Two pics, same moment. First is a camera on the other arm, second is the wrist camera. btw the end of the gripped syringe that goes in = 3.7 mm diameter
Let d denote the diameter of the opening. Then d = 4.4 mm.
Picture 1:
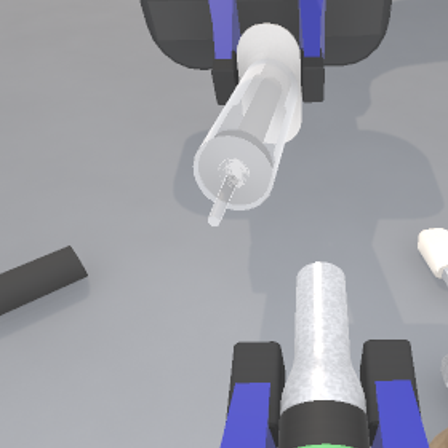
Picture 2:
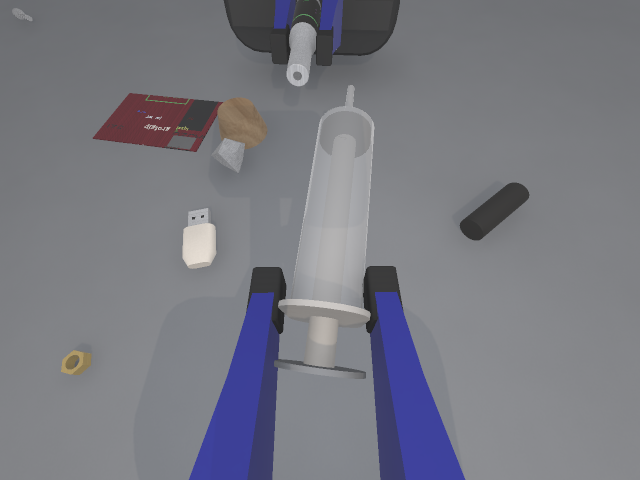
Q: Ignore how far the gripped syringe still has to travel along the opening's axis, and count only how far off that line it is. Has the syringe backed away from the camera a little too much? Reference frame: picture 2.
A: No
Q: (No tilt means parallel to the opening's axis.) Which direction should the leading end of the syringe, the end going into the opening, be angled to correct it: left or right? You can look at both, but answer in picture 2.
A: left
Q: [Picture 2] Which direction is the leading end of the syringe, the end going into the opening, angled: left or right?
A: right
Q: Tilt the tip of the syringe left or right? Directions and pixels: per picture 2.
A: Left
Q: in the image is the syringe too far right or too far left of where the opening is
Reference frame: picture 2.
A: too far right
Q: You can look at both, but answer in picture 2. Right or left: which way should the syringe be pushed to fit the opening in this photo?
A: It should be pushed to the left.
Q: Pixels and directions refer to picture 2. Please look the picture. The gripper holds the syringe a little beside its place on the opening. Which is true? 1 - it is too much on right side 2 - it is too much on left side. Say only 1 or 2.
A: 1
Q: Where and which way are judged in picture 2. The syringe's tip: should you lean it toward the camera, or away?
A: away
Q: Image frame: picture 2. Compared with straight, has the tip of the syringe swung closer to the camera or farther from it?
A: closer
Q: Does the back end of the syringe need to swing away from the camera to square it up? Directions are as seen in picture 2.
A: No
